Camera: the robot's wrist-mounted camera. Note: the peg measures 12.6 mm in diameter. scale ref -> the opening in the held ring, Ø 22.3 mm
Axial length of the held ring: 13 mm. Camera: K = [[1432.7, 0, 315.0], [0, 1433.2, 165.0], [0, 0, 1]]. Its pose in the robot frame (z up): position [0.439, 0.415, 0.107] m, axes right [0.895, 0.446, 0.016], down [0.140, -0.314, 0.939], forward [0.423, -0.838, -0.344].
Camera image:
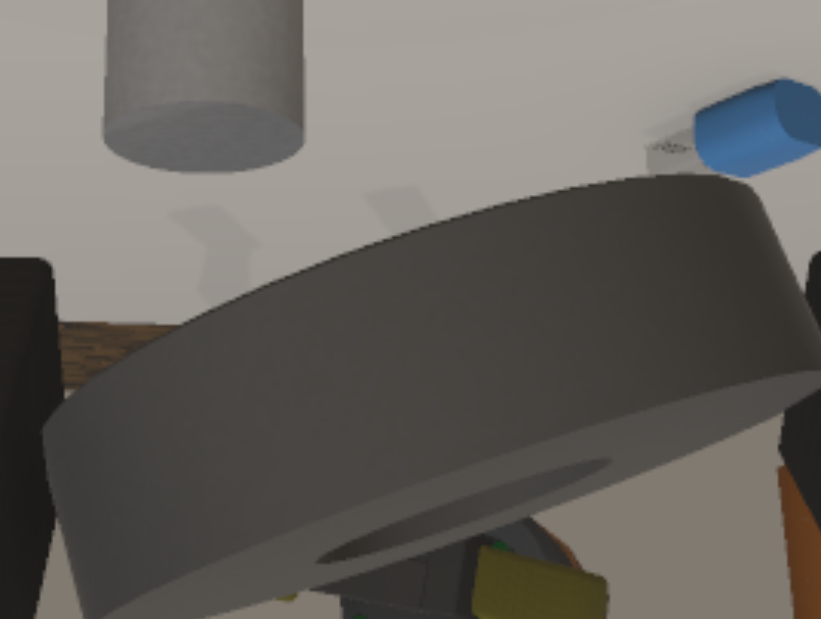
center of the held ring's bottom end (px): [402, 336]
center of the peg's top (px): [204, 139]
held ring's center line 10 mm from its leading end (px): [448, 466]
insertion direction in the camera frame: [-0.02, -0.94, 0.34]
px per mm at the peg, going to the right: 16.0
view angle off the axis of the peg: 69 degrees
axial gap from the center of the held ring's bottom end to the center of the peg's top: 8 mm
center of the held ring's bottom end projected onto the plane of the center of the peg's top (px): [398, 232]
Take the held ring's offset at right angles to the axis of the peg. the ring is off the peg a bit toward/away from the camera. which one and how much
away, 20 mm
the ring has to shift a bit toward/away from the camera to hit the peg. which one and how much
toward, 20 mm
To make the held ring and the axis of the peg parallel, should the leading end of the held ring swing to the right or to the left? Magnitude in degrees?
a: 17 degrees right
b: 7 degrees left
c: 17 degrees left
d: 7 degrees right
a
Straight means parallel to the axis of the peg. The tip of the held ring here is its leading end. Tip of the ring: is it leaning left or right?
Left.
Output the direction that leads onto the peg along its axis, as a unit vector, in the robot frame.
[0.00, 0.00, -1.00]
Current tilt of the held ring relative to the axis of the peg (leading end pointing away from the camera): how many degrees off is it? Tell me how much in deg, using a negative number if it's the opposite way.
0
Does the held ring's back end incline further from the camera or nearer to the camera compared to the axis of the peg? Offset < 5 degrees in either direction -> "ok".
ok
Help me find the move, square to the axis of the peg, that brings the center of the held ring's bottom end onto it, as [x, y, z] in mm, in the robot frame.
[-20.9, 12.1, 0.0]
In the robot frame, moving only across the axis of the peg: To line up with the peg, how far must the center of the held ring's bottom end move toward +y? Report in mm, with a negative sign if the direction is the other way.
12
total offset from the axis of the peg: 24 mm
